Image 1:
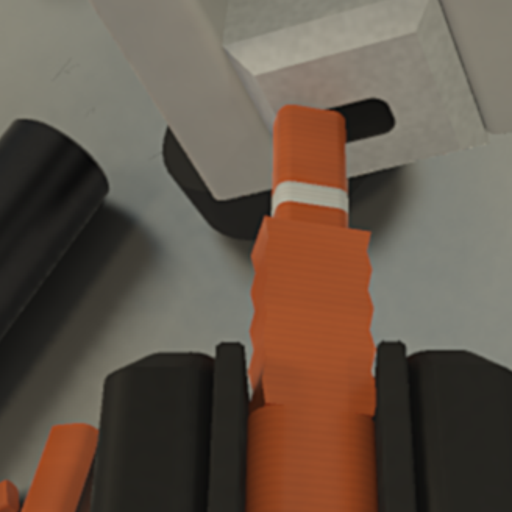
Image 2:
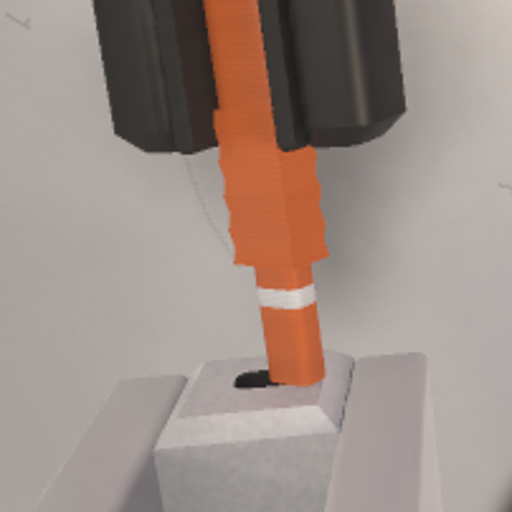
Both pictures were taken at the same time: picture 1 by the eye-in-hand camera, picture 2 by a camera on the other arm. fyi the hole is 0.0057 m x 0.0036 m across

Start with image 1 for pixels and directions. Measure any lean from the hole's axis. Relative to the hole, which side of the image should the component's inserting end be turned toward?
Right

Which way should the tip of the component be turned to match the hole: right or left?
Right

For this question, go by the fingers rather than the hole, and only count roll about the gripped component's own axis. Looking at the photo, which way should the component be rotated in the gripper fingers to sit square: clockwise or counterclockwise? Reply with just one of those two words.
counterclockwise

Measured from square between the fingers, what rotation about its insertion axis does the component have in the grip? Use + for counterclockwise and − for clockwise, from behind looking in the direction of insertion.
-14°

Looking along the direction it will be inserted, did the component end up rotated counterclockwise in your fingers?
No

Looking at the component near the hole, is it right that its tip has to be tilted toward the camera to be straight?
No

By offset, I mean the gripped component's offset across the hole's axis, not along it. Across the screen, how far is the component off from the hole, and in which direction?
3.6 mm to the left

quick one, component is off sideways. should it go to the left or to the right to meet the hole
to the right

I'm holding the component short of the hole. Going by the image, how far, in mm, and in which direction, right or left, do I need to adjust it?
3.6 mm, right

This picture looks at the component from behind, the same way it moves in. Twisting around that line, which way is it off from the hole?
Clockwise.

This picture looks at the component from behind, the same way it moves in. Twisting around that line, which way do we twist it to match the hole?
Counterclockwise.
